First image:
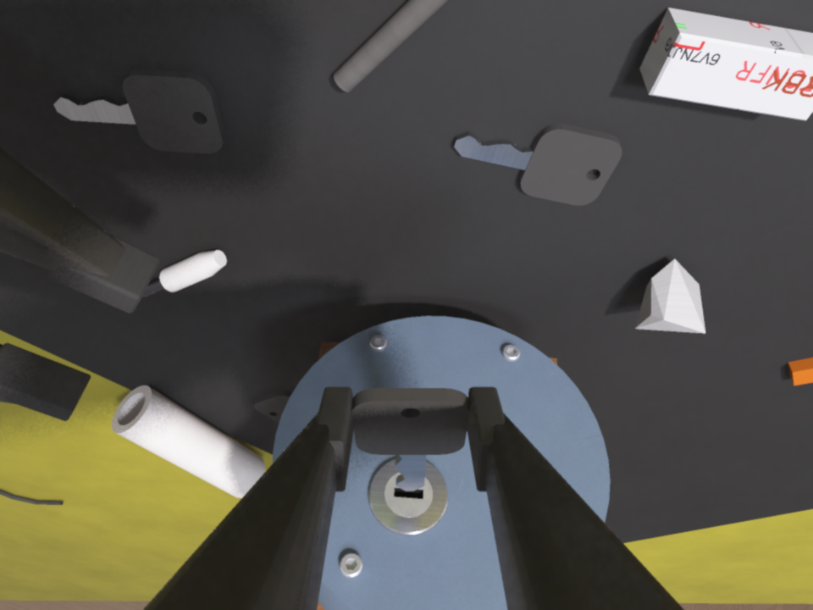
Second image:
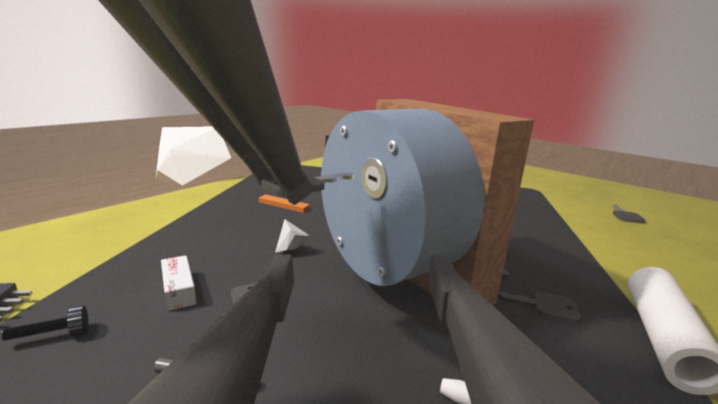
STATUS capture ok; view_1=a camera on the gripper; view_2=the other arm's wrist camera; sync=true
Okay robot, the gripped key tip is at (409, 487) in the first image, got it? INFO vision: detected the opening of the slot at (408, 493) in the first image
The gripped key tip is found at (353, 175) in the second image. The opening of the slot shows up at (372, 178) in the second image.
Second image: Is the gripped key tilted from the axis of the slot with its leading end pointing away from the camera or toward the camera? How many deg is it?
Away, 1°
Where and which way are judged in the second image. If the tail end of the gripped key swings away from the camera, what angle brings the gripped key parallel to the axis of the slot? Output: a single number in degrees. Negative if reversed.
1
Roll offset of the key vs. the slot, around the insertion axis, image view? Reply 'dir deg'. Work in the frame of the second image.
ccw 4
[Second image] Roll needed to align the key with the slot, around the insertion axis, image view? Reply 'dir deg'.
cw 4
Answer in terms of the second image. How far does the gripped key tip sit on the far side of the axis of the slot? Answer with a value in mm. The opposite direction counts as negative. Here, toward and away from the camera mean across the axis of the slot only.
-1.1
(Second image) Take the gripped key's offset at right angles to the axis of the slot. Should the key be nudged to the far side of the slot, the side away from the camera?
Yes
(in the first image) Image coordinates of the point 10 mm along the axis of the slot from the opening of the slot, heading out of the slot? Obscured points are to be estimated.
(409, 478)
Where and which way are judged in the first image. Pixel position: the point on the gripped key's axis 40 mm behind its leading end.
(410, 409)
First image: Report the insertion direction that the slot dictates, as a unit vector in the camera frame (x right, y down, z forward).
[-0.03, 0.63, 0.77]
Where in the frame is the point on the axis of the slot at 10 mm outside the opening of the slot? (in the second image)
(357, 180)
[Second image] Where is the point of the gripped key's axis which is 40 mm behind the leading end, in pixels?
(281, 186)
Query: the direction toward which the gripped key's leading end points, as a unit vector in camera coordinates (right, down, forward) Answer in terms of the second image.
[0.81, -0.17, 0.57]
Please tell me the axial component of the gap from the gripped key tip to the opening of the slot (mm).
12.7 mm
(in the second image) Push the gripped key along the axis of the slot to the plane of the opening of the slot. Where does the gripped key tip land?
(373, 172)
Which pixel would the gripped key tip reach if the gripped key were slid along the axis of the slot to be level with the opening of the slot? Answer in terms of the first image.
(408, 505)
